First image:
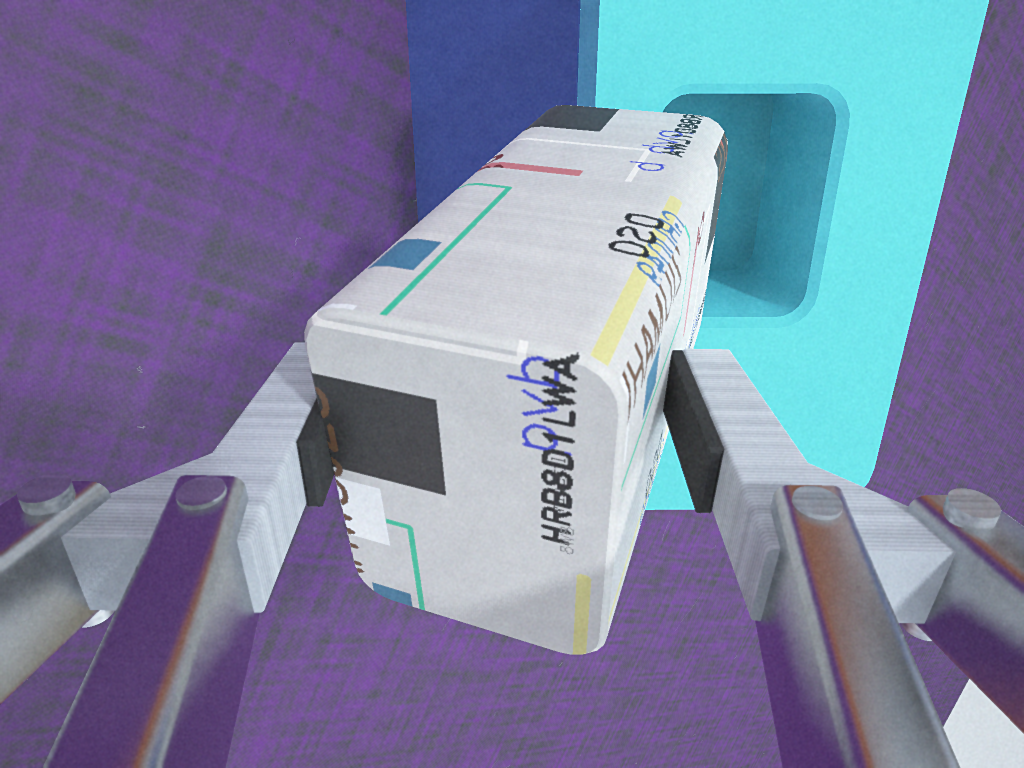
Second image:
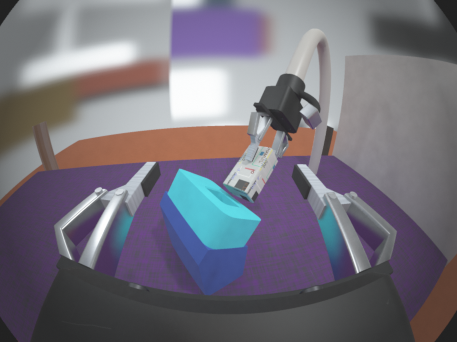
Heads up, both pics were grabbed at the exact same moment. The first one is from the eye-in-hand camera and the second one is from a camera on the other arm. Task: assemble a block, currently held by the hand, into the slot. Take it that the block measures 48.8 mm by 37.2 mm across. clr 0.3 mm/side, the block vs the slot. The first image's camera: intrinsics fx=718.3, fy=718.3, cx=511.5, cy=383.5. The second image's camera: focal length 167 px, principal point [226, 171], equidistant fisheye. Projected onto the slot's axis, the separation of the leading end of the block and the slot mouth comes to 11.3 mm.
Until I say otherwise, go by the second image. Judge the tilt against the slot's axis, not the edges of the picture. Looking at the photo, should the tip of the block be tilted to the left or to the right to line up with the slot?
To the right.
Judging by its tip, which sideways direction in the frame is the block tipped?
Left
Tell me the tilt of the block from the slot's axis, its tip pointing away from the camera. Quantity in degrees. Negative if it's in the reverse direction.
-23
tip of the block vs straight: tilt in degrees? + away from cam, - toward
-23°
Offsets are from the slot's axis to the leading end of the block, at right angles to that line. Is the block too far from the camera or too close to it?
Too far from the camera, by 21.5 mm.
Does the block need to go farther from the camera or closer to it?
Closer to the camera, by 21.5 mm.
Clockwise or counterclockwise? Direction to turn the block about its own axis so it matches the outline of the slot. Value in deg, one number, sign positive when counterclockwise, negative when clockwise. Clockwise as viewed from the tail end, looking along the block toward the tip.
1
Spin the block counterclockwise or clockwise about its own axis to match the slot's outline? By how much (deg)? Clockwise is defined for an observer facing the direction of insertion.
counterclockwise, 1°
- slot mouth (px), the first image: [738, 214]
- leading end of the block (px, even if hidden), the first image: [622, 230]
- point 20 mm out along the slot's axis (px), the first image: [767, 235]
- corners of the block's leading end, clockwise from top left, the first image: [541, 106], [728, 121], [694, 341], [540, 315]
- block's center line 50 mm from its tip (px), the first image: [547, 358]
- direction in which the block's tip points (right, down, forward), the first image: [0.35, -0.56, 0.75]
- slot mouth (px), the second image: [223, 196]
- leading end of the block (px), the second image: [238, 193]
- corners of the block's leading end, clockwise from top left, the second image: [222, 183], [245, 191], [254, 203], [232, 194]
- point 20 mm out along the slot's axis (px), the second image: [229, 184]
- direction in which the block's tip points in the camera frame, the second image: [-0.55, 0.78, -0.31]
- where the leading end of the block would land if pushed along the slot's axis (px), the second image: [234, 199]
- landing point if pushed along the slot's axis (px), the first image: [615, 218]
